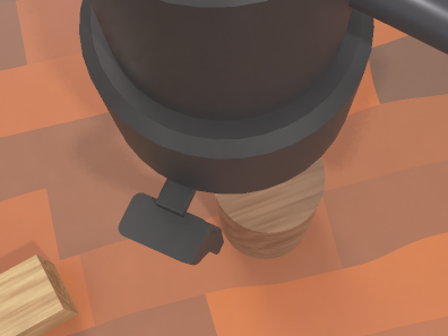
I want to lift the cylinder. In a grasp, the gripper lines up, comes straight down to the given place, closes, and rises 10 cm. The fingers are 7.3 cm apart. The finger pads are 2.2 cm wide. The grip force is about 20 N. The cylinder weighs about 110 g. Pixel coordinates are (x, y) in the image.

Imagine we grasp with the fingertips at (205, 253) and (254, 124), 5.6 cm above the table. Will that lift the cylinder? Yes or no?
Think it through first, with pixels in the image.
Way in: clear.
The fingers overlap it by 2.6 cm from their tips.
Width at the pads: 4.9 cm
Once gripped, the pads press on it about 20° from head-on.
Weight: about 110 g
Center of mass: (266, 197), 1.9 cm horizontally from the middle of where it's gripped
The pads can hold that.
Answer: Yes
